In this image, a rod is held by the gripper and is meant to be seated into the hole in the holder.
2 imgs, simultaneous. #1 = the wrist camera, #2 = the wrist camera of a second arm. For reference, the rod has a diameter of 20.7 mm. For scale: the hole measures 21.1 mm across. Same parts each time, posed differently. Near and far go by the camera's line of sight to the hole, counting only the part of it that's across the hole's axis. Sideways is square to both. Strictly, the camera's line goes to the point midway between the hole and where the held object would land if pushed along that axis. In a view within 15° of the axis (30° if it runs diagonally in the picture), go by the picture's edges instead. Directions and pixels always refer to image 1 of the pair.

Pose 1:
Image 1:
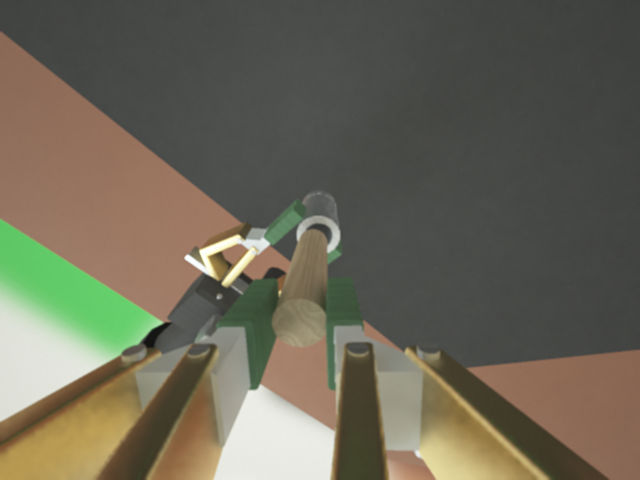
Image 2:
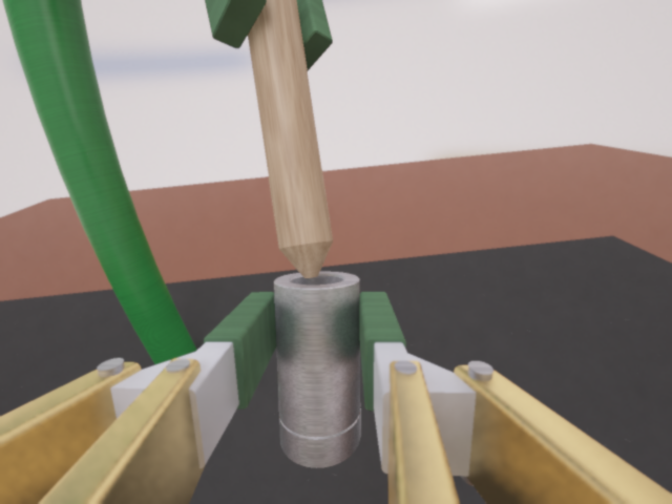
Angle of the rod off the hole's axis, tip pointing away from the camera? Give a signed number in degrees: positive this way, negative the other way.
10
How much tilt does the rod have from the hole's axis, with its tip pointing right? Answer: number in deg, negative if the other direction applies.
2
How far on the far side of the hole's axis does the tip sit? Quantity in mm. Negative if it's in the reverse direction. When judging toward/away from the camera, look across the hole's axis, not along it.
1
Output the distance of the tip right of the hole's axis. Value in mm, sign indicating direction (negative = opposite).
-4
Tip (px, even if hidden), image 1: (313, 238)
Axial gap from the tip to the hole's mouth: 1 mm

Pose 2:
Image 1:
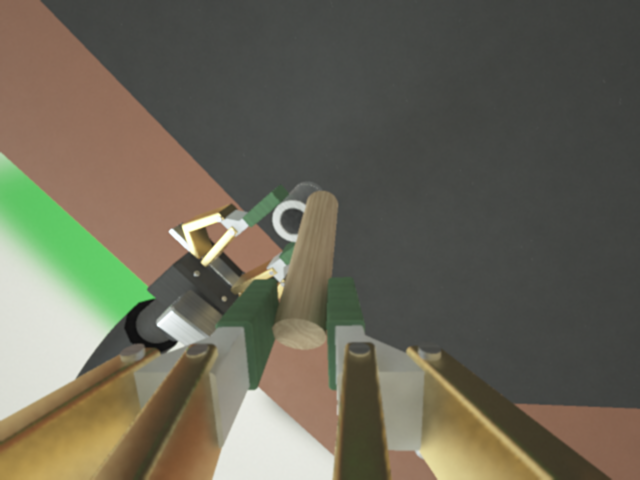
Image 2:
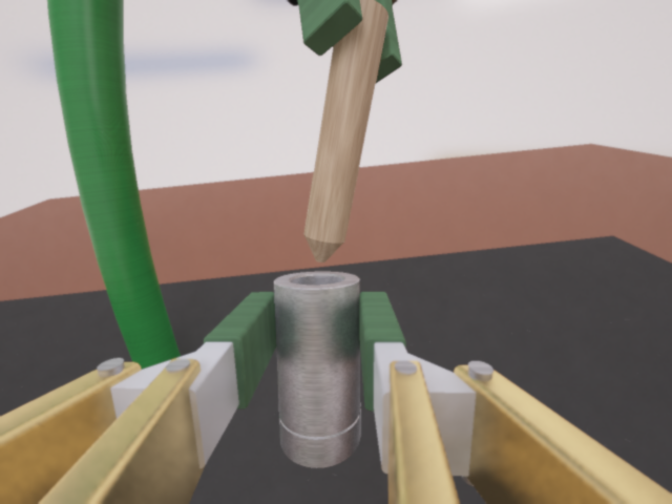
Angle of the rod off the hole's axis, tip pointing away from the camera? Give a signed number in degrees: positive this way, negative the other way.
-12
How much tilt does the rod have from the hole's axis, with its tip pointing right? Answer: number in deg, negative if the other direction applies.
-8
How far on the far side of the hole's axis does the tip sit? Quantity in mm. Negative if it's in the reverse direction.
-30
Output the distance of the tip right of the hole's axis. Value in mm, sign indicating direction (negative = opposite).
10
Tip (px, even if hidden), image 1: (323, 195)
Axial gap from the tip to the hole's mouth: 3 mm
